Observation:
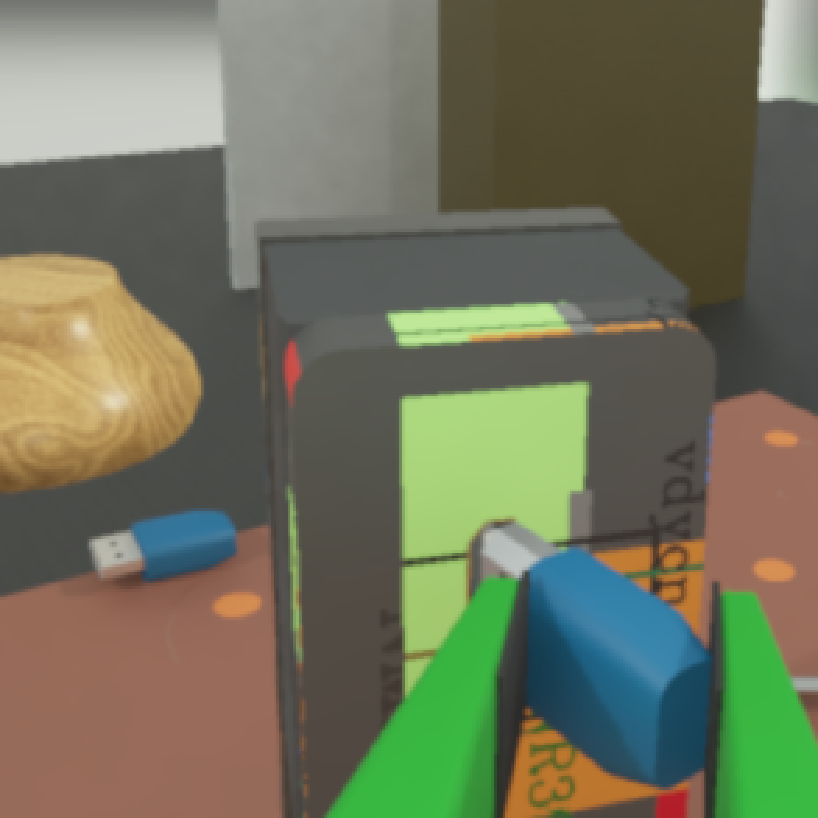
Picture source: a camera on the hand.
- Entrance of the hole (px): [491, 579]
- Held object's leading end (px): [497, 585]
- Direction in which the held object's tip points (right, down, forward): [-0.66, -0.25, 0.71]
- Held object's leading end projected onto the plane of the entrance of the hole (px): [479, 544]
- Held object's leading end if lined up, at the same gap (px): [509, 622]

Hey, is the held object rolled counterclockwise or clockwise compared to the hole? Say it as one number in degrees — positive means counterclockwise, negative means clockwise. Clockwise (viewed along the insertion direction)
0

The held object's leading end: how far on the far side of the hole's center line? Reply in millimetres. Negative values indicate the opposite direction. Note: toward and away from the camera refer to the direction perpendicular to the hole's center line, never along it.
-5

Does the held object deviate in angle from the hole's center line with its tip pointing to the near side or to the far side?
Near side

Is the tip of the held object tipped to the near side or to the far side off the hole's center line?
Near side

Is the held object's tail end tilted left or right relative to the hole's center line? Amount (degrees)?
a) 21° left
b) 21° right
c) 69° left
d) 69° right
b

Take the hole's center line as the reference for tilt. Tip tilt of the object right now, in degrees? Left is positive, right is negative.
+21°
